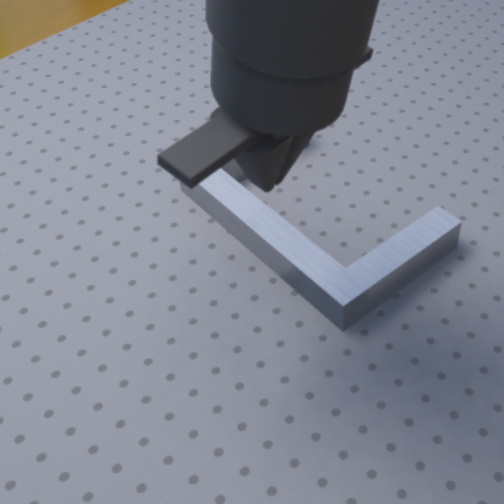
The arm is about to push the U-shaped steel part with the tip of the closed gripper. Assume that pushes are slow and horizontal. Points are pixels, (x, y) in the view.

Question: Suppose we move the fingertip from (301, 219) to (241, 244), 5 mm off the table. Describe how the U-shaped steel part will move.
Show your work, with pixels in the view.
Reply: In the view, it goes mostly left.
The center of mass is at (295, 216). Projected to the push's height, it's at (295, 223).
The push's line passes through the center of mass.
Pushing left, through the center of mass, slides it with almost no turn.
Answer: It slides along with almost no turn.
